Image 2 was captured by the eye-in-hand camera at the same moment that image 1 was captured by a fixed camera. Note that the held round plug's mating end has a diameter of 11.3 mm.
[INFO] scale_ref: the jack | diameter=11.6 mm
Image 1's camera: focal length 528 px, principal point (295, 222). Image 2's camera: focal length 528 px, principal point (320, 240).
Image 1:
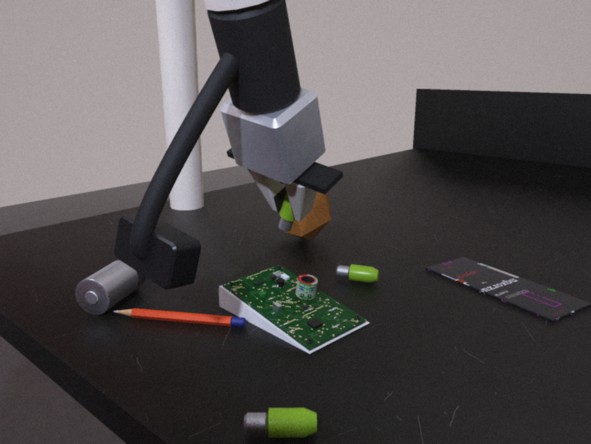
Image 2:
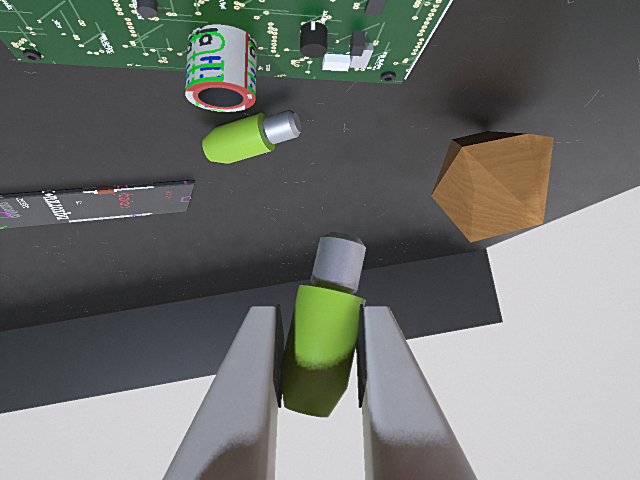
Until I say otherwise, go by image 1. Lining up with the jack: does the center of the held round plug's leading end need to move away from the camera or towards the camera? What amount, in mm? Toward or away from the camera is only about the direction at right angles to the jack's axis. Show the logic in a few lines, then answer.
Image 1: leading end at (284, 229), jack at (307, 279)
Image 2: leading end at (344, 236), jack at (220, 97)
Let g be the gap along the axis, d the offset away from image 1's camera, and s the offset to the right in image 1
s ≈ -26.4 mm
In image 1 it looks 40.0 mm out along the axis: 0.87 g + 0.49 d + 0.02 s = 40.0
In image 2 it looks 30.5 mm across the axis (right is positive): 0.73 d - 0.68 s = 30.5
Solving: g = 36.9 mm, d = 17.2 mm
So: towards, 17.2 mm

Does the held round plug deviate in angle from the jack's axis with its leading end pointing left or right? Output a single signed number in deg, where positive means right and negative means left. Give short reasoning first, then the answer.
Leading end at (284, 229)
20 mm back along its center line: (290, 210)
If it were straight, that would be at (286, 208)
The difference has a component of 4.0 px right
At about 1.17 px/mm, that's 4.0 / 1.17 = 3.4 mm
Its rear end leans asin(3.4 / 20) = 10° that way, so its leading end points left
So: -10

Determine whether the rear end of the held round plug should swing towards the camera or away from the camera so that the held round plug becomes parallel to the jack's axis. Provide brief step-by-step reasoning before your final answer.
If it were straight, the held round plug would be seen about 66° from end-on
It's seen about 58° from end-on
Its rear end leans 66 - 58 = 8° towards the camera, so its leading end points away from the camera
So: away
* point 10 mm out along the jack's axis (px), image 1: (309, 269)
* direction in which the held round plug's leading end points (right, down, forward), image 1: [-0.28, 0.81, 0.51]
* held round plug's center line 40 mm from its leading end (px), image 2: (308, 404)
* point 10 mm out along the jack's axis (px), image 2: (219, 134)
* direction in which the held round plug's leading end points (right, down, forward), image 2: [0.22, -0.96, 0.18]
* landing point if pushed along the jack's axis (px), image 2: (343, 95)
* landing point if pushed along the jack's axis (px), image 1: (279, 266)

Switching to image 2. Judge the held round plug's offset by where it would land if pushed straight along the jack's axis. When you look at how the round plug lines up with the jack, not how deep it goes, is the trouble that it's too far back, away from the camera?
No

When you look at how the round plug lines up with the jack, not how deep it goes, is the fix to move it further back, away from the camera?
Yes
